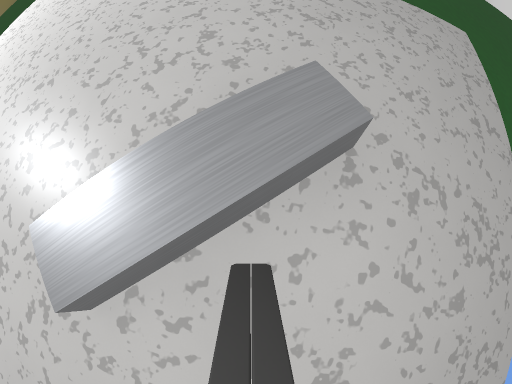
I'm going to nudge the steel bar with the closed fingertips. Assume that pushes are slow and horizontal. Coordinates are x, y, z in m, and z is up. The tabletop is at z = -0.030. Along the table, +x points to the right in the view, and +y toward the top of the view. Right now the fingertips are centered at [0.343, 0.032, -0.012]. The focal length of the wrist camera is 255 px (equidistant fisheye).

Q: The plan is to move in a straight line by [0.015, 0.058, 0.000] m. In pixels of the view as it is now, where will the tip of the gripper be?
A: [288, 118]

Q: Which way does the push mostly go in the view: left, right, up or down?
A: up

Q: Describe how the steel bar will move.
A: It slides, and turns counterclockwise by about 15° (seen from above).
